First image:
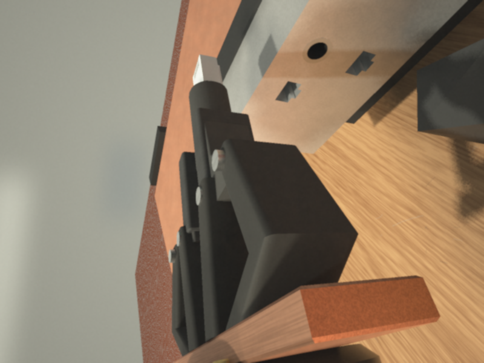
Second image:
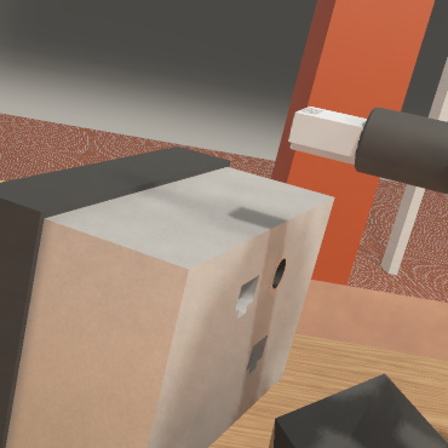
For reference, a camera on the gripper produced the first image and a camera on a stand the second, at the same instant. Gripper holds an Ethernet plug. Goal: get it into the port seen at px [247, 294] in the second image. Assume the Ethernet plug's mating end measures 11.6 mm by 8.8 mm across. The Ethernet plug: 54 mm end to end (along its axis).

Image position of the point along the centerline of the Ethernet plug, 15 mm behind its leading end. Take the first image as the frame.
(208, 94)
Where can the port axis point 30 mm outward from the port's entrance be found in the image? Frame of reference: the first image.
(304, 145)
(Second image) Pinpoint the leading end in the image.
(298, 123)
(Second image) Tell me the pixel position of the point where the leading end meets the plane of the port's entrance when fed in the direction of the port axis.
(296, 123)
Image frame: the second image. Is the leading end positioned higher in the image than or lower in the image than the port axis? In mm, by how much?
41 mm higher
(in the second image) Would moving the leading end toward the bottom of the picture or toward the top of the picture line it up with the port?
down
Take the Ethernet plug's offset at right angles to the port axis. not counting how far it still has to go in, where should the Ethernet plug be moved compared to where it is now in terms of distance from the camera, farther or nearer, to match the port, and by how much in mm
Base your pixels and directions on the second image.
farther, 6 mm
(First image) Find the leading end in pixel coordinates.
(204, 67)
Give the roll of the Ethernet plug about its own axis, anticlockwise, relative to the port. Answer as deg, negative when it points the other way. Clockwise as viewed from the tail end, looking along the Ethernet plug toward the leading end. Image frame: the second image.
3.2
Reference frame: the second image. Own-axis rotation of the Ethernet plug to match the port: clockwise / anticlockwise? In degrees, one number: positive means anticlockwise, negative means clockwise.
-3.2
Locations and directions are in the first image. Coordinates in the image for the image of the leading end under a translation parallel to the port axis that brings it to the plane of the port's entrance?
(204, 66)
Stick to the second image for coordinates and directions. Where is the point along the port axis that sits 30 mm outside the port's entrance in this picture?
(371, 338)
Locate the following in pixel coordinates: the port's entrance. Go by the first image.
(287, 92)
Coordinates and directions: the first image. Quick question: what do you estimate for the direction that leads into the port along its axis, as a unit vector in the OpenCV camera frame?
[-0.16, -0.86, 0.49]
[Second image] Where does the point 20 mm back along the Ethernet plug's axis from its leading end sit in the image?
(388, 144)
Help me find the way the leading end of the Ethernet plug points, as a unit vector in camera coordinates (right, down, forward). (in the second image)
[-0.85, -0.31, 0.43]
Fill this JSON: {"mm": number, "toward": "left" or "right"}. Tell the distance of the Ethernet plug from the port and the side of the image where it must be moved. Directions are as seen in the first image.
{"mm": 32, "toward": "right"}
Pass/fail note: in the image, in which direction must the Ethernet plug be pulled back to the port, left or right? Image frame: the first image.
Right
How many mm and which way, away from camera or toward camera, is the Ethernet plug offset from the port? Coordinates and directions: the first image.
26 mm toward the camera.
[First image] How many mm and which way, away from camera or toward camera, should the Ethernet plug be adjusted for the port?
26 mm away from the camera.
